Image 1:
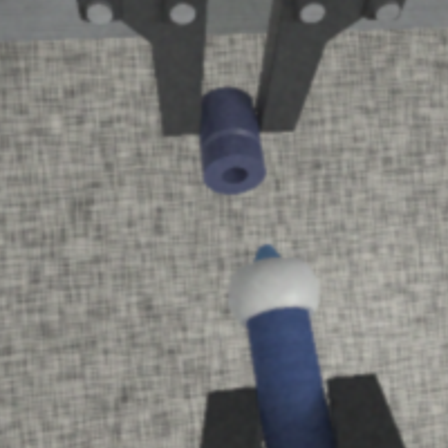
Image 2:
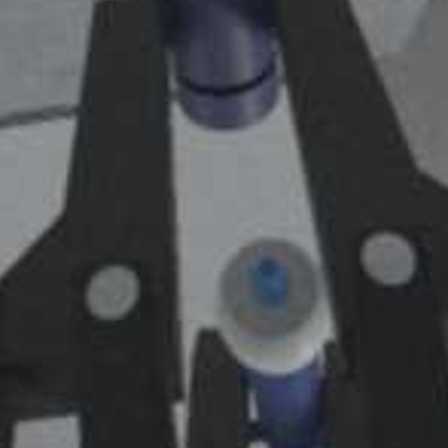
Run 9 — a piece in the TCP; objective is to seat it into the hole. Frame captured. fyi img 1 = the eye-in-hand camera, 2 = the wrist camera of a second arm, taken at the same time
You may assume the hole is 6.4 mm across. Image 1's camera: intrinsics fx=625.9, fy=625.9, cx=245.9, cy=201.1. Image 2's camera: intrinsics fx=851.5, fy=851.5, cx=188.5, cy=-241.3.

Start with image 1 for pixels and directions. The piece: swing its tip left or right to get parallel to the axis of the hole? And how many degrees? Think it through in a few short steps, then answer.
Tip at (265, 247)
30 mm back along its center line: (291, 399)
If it were straight, that would be at (289, 393)
The difference has a component of 1.6 px right
At about 5.66 px/mm, that's 1.6 / 5.66 = 0.3 mm
Its back end leans asin(0.3 / 30) = 1° that way, so its tip points left
So: Right, 1°
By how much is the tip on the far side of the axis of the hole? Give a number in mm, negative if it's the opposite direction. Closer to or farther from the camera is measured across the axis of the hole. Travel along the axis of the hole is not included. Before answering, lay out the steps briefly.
Image 1: tip at (265, 247), hole at (234, 175)
Image 2: tip at (267, 267), hole at (228, 90)
Let g be the gap along the axis, d the offset away from image 1's camera, and s the offset to the right in image 1
s ≈ 4.1 mm
In image 1 it looks 15.1 mm out along the axis: 0.79 g + 0.61 d - 0.01 s = 15.1
In image 2 it looks 24.9 mm out along the axis: 0.71 g - 0.69 d + 0.13 s = 24.9
Solving: g = 25.9 mm, d = -8.7 mm
So: -8.7
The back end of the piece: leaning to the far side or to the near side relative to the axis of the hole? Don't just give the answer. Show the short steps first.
Tip at (265, 247)
30 mm back along its center line: (291, 399)
If it were straight, that would be at (289, 393)
The difference has a component of 7.9 px to the far side
At about 1.8 px/mm, that's 7.9 / 1.8 = 4.4 mm
Its back end leans asin(4.4 / 30) = 8° that way, so its tip points to the near side
So: Far side
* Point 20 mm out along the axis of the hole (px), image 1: (245, 247)
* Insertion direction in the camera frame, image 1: [-0.12, -0.81, 0.58]
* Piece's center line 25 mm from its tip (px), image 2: (280, 349)
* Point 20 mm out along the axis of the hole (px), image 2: (240, 188)
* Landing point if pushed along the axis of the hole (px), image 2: (252, 138)
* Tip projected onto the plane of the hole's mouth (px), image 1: (248, 149)
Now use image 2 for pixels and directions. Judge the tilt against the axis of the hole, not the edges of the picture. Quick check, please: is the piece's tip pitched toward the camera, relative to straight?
Yes
